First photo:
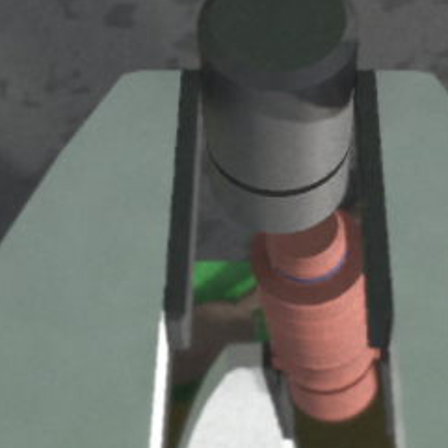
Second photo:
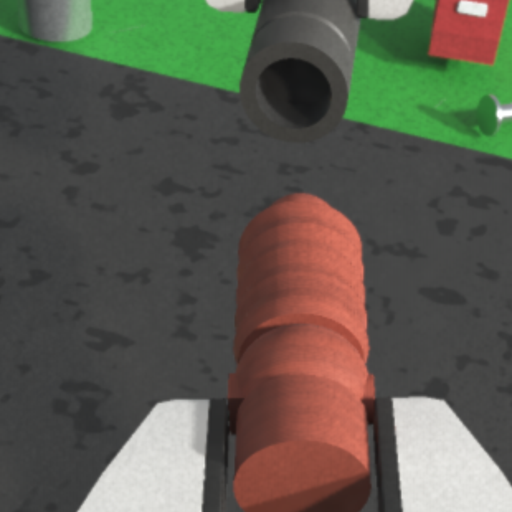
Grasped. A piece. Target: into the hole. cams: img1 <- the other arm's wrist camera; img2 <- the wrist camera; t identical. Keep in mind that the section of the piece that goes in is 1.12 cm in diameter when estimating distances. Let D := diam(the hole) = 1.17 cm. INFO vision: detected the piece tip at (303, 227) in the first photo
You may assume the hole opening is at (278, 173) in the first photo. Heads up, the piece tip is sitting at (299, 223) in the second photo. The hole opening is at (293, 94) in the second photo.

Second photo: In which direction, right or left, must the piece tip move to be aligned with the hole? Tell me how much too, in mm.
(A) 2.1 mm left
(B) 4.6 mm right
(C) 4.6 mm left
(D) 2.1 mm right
C
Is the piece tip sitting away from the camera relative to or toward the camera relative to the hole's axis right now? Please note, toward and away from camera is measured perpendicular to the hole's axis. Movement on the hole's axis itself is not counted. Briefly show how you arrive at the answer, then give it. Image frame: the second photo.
The second photo: tip at (299, 223), hole at (293, 94)
The first photo: tip at (303, 227), hole at (278, 173)
Let g be the gap along the axis, d the offset away from the second photo's camera, and s the offset to the right in the second photo
s ≈ 4.6 mm
In the second photo it looks 16.7 mm out along the axis: 0.5 g + 0.86 d - 0.02 s = 16.7
In the first photo it looks 7.5 mm out along the axis: 0.54 g - 0.83 d - 0.15 s = 7.5
Solving: g = 23.9 mm, d = 5.7 mm
Answer: away
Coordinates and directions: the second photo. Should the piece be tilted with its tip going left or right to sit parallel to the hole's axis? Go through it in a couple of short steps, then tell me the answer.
Tip at (299, 223)
50 mm back along its center line: (302, 484)
If it were straight, that would be at (251, 486)
The difference has a component of 49.0 px right
At about 8.9 px/mm, that's 49.0 / 8.9 = 5.5 mm
Its tail end leans asin(5.5 / 50) = 6° that way, so its tip points left
Answer: right
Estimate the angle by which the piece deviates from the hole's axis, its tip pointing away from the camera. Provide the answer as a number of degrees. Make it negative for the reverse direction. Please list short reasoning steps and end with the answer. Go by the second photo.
Tip at (299, 223)
50 mm back along its center line: (302, 484)
If it were straight, that would be at (251, 486)
The difference has a component of 9.5 px toward the camera
At about 5.82 px/mm, that's 9.5 / 5.82 = 1.6 mm
Its tail end leans asin(1.6 / 50) = 2° that way, so its tip points away from the camera
Answer: 2
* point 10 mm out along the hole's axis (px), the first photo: (278, 215)
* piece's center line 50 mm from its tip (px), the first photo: (331, 376)
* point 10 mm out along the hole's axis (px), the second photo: (286, 129)
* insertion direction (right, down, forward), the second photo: [0.10, -0.74, 0.66]
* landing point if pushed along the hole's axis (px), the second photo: (316, 132)
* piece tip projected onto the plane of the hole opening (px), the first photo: (306, 130)
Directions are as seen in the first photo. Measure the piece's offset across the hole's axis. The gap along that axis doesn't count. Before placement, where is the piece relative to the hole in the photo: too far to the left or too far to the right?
It's too far to the right.
